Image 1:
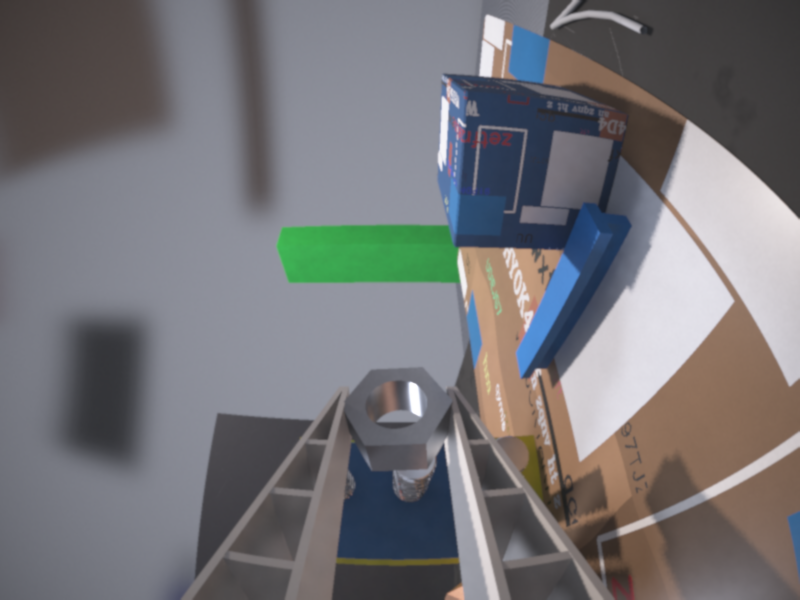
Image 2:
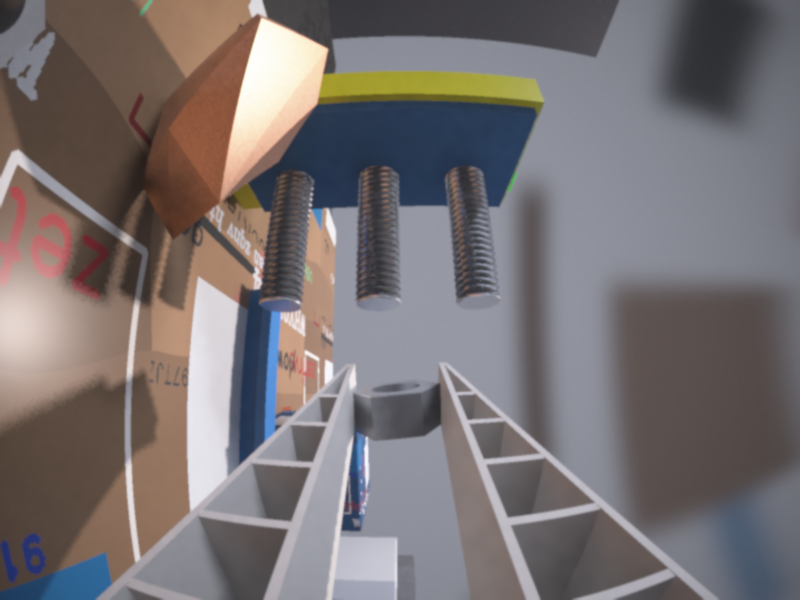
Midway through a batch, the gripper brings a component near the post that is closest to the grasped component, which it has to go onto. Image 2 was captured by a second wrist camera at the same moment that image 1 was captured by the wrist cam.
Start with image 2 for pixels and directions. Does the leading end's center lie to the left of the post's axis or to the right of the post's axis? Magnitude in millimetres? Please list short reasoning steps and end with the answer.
Leading end at (395, 387), post at (378, 305)
Gap along the axis ≈ 28.1 mm
Pushed straight on, it lands at (393, 305)
Its miss has a component of 15.5 px right
Scale that way ≈ 2.93 px/mm
Offset = 15.5 / 2.93 = 5.3 mm
=> Right, 5.3 mm
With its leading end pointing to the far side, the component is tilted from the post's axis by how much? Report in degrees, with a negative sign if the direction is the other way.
-15
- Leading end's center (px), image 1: (400, 432)
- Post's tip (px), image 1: (414, 459)
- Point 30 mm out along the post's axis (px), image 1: (418, 432)
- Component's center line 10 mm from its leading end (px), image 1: (397, 411)
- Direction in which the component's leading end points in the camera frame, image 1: [0.08, 0.80, 0.59]
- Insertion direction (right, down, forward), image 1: [0.00, 0.62, 0.78]
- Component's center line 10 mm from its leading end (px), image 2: (398, 417)
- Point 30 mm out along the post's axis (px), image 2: (378, 393)
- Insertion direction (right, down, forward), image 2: [-0.02, -0.95, 0.32]
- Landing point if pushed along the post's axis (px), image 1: (399, 457)
